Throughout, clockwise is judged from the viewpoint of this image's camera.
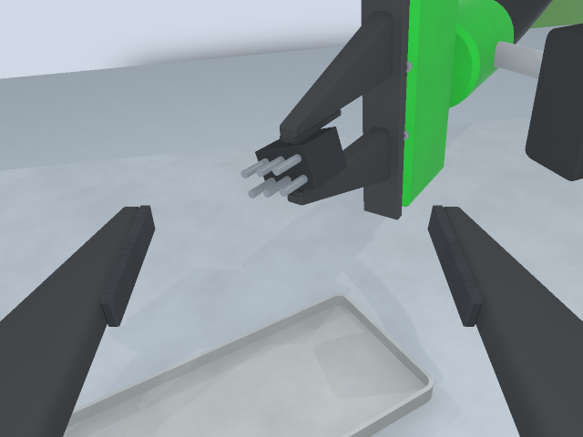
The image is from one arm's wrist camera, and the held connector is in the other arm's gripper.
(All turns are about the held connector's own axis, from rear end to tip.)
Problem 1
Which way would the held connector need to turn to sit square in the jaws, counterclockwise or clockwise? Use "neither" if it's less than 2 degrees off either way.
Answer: clockwise
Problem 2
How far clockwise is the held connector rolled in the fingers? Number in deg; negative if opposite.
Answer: -17
